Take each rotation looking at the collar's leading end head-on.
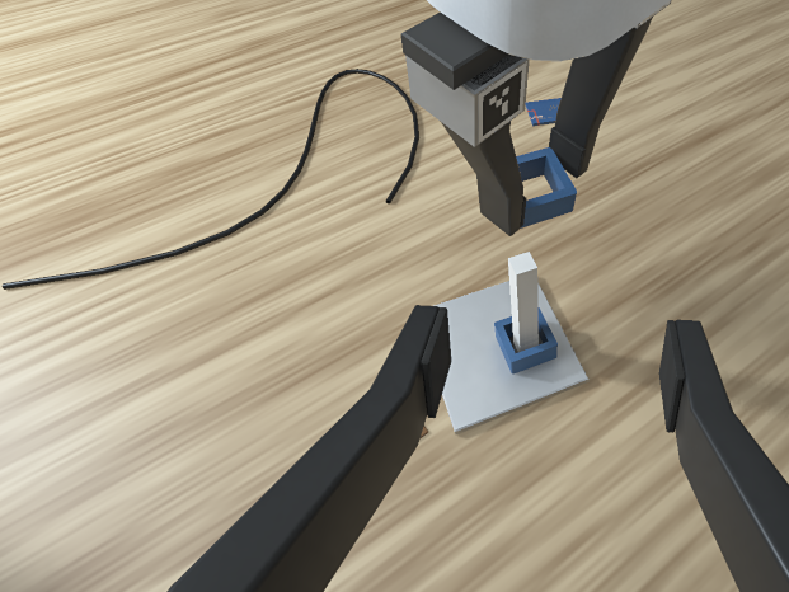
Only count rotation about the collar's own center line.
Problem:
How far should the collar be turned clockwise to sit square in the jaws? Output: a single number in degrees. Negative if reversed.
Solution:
24
